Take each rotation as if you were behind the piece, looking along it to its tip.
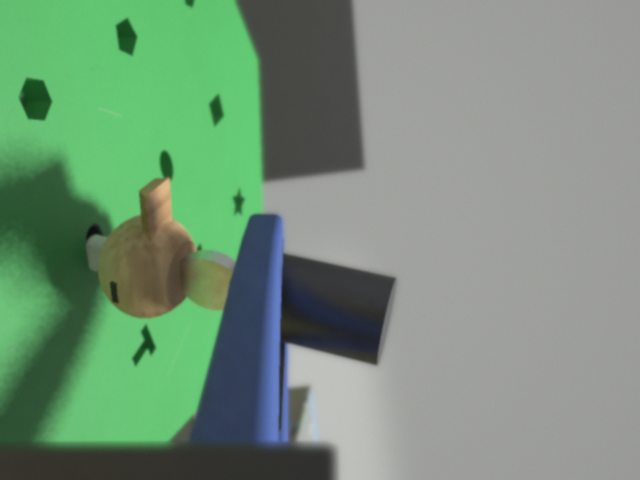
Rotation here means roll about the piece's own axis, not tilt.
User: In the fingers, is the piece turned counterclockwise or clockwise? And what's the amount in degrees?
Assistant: 14.9 degrees clockwise

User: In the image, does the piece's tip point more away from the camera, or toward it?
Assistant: away

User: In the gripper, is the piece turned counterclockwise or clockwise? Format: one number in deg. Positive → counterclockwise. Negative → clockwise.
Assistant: -14.9
